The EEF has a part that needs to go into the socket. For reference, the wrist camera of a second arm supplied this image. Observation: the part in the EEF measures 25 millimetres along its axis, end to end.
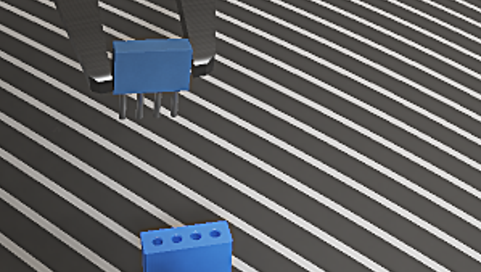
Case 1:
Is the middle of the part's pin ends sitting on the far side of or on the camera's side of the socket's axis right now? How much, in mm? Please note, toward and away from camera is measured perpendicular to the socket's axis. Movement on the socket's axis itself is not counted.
Far side, 43.4 mm
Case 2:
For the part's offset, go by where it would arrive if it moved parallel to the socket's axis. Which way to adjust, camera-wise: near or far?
Near.
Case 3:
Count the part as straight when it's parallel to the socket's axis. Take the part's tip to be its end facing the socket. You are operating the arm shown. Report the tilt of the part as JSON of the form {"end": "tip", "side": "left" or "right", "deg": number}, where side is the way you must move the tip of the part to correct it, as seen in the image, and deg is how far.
{"end": "tip", "side": "right", "deg": 5}
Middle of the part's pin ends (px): [147, 116]
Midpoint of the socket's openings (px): [186, 237]
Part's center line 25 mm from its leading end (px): [152, 44]
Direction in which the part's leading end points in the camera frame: [-0.12, 0.60, 0.79]
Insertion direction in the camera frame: [-0.04, 0.59, 0.81]
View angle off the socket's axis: 44°
